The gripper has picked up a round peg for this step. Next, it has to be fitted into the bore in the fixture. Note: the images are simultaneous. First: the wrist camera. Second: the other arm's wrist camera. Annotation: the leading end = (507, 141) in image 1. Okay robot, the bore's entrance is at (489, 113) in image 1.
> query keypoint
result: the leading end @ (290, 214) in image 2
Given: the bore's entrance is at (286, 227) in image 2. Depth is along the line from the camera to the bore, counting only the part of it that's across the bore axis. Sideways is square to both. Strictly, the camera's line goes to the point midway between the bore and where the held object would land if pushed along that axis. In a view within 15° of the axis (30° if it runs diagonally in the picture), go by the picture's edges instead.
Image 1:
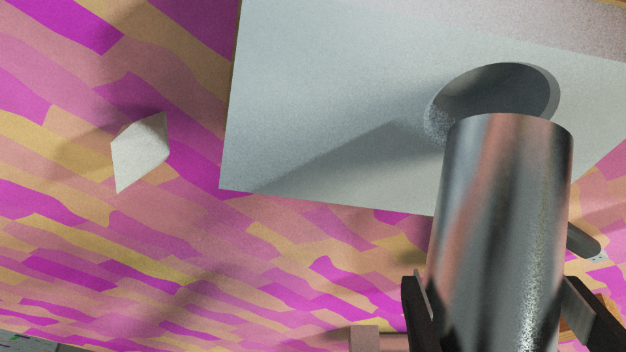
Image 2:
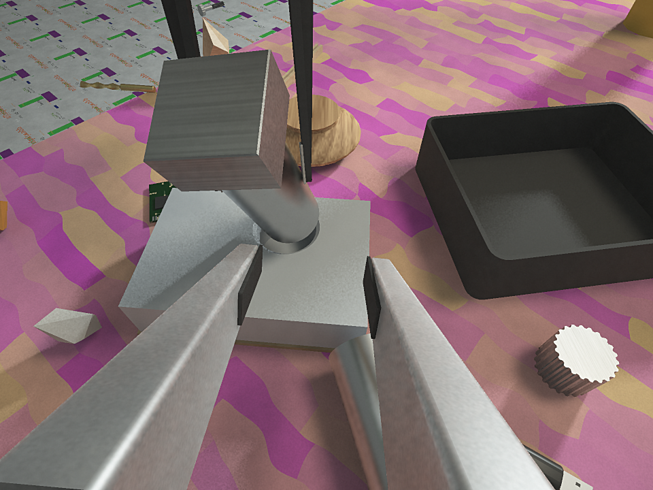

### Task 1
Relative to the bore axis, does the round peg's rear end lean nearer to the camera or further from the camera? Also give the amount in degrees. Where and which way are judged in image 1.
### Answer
Further, 10°
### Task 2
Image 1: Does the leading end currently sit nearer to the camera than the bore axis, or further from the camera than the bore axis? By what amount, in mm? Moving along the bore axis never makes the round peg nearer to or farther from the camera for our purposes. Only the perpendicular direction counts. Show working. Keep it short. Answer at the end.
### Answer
Image 1: leading end at (507, 141), bore at (489, 113)
Image 2: leading end at (290, 214), bore at (286, 227)
Let g be the gap along the axis, d the offset away from image 1's camera, and s the offset to the right in image 1
s ≈ 2.3 mm
In image 1 it looks 8.8 mm out along the axis: 0.76 g + 0.65 d - 0.01 s = 8.8
In image 2 it looks 6.3 mm out along the axis: 0.65 g - 0.67 d + 0.36 s = 6.3
Solving: g = 10.2 mm, d = 1.7 mm
Answer: Further, 1.7 mm
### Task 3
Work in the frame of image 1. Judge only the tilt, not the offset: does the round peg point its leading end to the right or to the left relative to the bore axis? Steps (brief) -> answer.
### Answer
Leading end at (507, 141)
50 mm back along its center line: (483, 328)
If it were straight, that would be at (566, 323)
The difference has a component of 84.1 px to the left
At about 4.73 px/mm, that's 84.1 / 4.73 = 17.8 mm
Its rear end leans asin(17.8 / 50) = 21° that way, so its leading end points to the right
Answer: Right
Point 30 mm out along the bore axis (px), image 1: (516, 201)
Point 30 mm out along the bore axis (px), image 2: (281, 187)
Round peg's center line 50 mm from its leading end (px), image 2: (257, 170)
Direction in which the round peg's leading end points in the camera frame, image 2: [0.19, 0.28, 0.94]
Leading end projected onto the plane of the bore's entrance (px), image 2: (291, 227)
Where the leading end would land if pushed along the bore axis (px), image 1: (498, 113)
